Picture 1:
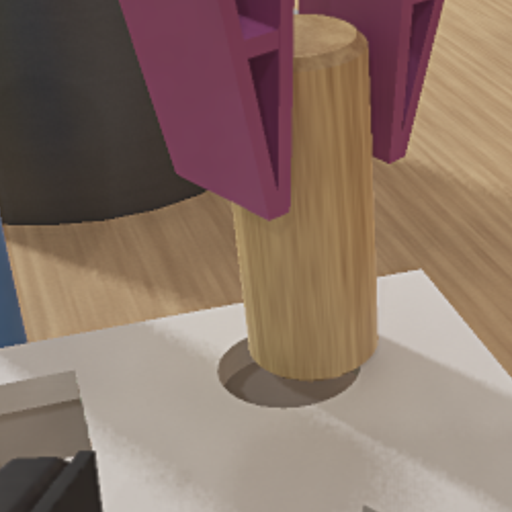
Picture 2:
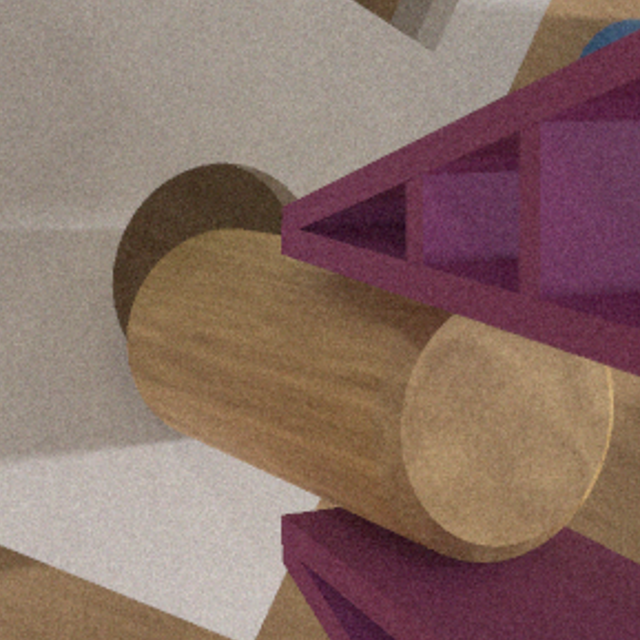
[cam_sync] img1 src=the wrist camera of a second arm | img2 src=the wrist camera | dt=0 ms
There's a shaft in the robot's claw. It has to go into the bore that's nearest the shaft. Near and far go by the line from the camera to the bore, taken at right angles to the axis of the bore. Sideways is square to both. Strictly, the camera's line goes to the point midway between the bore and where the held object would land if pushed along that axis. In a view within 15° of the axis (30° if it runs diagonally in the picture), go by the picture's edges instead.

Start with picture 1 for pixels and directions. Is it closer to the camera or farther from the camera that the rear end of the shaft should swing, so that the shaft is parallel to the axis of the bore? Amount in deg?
2° farther

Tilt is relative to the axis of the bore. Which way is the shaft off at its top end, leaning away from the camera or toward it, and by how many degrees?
Toward the camera, 2°

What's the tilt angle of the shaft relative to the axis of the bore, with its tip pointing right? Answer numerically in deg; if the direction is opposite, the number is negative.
+1

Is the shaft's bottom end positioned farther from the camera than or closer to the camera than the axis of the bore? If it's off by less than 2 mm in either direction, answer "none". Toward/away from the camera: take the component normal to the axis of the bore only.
farther

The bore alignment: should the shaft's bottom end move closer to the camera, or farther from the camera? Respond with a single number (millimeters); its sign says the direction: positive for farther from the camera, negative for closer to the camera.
-3.6
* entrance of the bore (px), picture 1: [289, 365]
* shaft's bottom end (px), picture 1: [314, 348]
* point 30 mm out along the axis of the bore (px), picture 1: [278, 182]
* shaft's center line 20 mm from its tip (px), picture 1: [305, 233]
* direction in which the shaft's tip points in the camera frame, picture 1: [0.00, 0.83, 0.55]
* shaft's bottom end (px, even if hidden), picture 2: [220, 332]
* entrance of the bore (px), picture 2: [220, 275]
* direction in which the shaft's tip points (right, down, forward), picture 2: [-0.49, 0.04, 0.87]
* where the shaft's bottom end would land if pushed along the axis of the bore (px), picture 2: [218, 331]
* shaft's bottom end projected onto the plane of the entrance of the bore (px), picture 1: [314, 350]

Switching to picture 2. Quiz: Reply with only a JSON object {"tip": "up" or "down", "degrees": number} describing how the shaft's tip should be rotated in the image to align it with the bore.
{"tip": "up", "degrees": 2}

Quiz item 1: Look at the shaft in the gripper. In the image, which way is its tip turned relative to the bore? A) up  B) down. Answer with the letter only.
B
